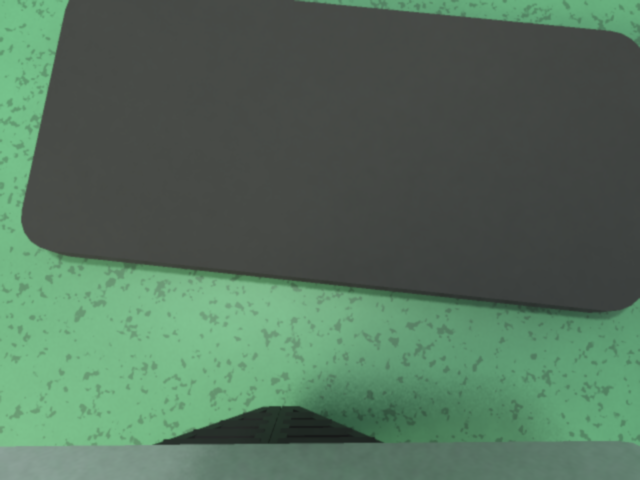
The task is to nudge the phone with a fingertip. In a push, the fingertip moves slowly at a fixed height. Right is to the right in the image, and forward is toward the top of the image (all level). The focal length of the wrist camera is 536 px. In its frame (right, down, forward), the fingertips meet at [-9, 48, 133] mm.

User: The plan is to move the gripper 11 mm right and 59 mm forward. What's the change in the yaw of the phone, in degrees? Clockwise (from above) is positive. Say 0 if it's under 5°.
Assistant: 0

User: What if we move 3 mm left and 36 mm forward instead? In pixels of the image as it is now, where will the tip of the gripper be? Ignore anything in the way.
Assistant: [273, 287]
